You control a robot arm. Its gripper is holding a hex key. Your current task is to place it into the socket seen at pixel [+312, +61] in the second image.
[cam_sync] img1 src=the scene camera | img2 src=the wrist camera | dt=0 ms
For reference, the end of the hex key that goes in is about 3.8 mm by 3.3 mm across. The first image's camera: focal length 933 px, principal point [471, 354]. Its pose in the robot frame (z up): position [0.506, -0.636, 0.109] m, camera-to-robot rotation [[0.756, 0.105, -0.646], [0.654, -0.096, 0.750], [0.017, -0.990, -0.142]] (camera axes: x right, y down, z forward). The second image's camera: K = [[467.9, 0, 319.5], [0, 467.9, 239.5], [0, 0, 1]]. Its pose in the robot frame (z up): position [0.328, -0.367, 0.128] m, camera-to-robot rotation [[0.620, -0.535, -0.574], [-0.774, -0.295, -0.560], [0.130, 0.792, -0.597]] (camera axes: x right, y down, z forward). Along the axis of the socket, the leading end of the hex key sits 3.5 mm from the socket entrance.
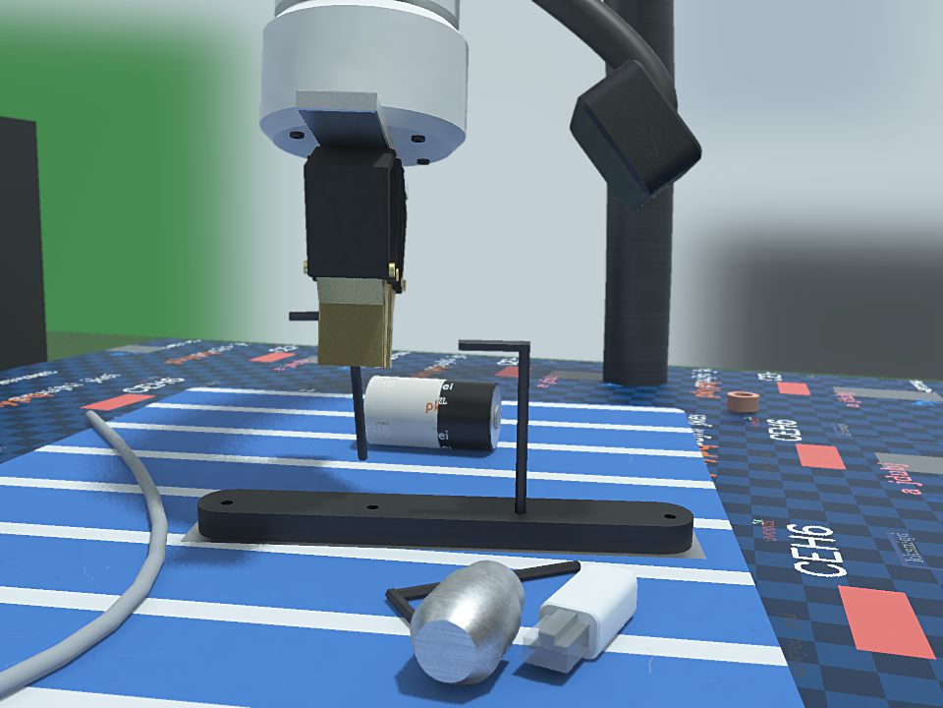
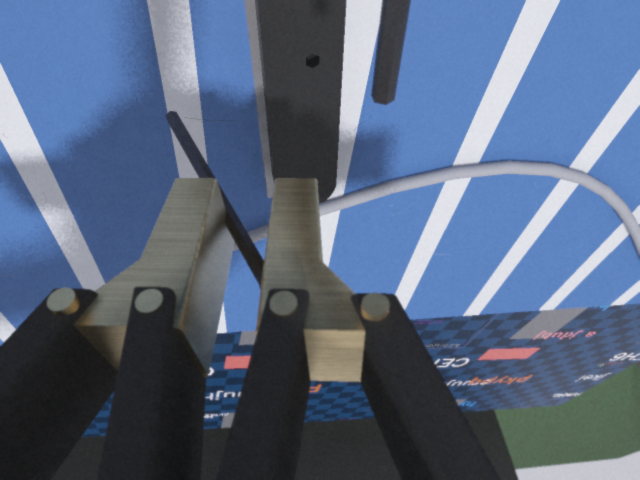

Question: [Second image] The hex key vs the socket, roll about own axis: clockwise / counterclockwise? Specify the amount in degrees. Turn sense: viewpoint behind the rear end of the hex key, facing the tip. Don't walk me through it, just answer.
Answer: Counterclockwise, 2 deg

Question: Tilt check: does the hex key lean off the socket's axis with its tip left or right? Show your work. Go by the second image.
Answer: Tip at [171, 115]
50 mm back along its center line: [243, 242]
If it were straight, that would be at [174, 260]
The difference has a component of 70.6 px right
At about 4.63 px/mm, that's 70.6 / 4.63 = 15.2 mm
Its rear end leans asin(15.2 / 50) = 18° that way, so its tip points left
So: Left

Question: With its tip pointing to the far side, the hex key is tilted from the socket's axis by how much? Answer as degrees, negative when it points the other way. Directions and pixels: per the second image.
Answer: -1

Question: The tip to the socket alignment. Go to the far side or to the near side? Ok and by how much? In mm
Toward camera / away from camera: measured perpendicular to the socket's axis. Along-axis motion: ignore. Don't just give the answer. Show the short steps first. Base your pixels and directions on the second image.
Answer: The second image: tip at [171, 115], socket at [312, 61]
The first image: tip at [362, 458], socket at [372, 507]
Let g be the gap along the axis, d the offset away from the second image's camera, and s the offset to the right in the second image
s ≈ -41.1 mm
In the second image it looks 0.0 mm out along the axis: 0.55 g + 0.8 d + 0.22 s = 0.0
In the first image it looks 18.6 mm out along the axis: 0.93 g + 0.05 d - 0.36 s = 18.6
Solving: g = 3.6 mm, d = 8.8 mm
So: Near side, 8.8 mm

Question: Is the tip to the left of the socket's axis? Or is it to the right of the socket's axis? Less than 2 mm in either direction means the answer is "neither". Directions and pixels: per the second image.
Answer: Left

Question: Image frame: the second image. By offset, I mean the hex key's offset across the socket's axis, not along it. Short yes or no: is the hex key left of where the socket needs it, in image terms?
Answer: Yes
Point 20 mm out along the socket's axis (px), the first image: [372, 451]
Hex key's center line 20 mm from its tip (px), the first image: [359, 415]
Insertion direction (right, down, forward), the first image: [-0.01, 0.98, 0.21]
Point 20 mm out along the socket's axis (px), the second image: [327, 105]
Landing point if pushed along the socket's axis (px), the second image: [171, 107]
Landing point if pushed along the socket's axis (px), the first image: [363, 467]
